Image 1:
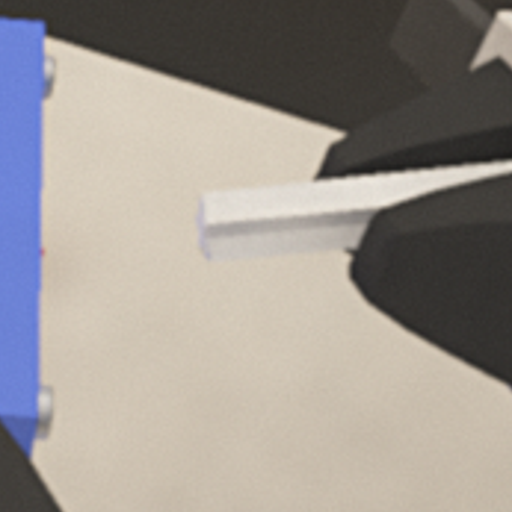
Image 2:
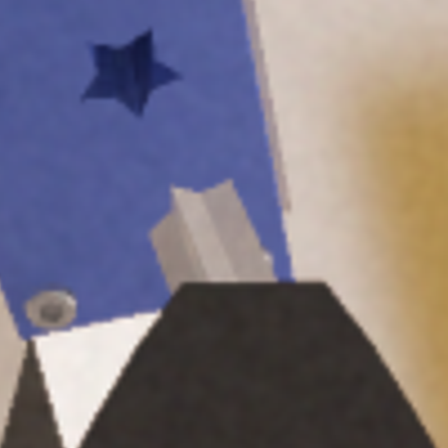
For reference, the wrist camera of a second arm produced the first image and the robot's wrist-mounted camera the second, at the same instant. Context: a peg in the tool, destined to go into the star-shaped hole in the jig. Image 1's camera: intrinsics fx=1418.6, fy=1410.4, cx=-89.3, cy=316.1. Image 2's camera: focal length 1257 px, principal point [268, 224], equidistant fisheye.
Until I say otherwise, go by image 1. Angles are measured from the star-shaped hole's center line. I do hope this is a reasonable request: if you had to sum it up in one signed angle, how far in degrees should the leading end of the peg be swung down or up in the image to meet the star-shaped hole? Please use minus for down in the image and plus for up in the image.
+10.6°
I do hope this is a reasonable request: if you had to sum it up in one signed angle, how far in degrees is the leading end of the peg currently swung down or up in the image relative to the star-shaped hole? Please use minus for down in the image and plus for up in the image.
-10.6°
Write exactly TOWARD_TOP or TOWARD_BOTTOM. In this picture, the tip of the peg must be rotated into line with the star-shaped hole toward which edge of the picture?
TOWARD_TOP
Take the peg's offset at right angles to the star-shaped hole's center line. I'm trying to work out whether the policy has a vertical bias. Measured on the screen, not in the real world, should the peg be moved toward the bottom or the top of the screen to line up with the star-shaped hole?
Bottom
